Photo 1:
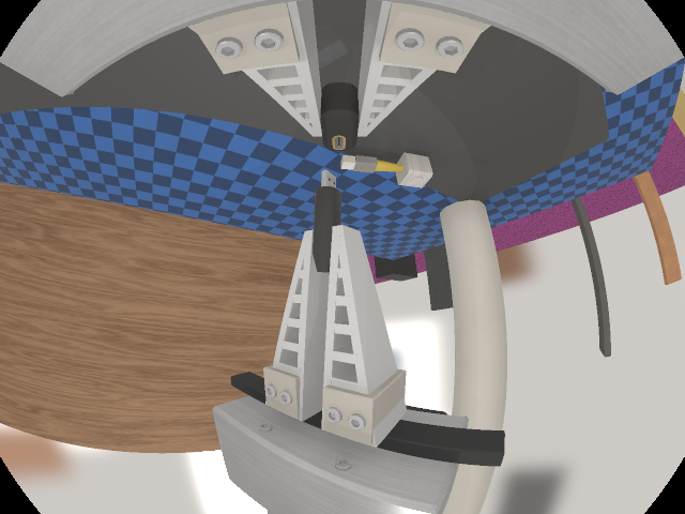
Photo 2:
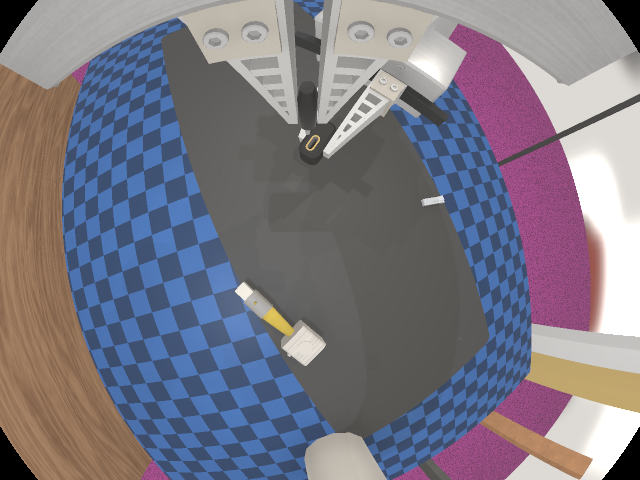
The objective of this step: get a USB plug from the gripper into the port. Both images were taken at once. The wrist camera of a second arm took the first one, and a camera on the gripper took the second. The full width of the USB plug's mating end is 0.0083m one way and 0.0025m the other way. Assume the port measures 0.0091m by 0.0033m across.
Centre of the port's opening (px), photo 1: (339, 143)
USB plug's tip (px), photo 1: (329, 174)
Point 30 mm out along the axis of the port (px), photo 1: (339, 215)
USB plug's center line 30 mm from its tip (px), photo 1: (326, 254)
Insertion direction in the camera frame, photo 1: [-0.01, -0.99, 0.11]
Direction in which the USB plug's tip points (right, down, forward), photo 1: [0.02, -0.99, 0.12]
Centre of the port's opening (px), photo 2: (312, 142)
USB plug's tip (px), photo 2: (308, 128)
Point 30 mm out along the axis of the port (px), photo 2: (314, 118)
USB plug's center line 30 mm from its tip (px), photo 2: (307, 95)
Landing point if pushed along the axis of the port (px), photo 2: (308, 138)
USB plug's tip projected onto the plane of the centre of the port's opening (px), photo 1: (329, 142)
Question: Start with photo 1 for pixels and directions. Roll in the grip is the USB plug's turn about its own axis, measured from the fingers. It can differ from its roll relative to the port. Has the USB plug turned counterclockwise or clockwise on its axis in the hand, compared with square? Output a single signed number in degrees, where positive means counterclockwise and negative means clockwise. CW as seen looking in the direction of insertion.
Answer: -6.9
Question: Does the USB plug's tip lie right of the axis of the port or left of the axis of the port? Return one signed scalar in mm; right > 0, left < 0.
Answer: -4
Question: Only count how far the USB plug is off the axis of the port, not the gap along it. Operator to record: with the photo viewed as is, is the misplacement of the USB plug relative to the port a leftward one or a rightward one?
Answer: Leftward
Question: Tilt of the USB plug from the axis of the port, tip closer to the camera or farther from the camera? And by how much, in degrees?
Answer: Farther, 0.5°
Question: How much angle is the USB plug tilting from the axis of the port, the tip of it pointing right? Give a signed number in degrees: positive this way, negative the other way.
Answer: 1.3
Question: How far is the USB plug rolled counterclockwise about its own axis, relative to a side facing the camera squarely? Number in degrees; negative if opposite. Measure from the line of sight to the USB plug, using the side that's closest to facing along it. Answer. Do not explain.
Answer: 30.2
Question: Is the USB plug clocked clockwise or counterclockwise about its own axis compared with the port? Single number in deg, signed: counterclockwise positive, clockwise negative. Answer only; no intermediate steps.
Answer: 26.8
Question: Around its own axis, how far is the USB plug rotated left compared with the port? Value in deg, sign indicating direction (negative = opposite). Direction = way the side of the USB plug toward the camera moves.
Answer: 26.8
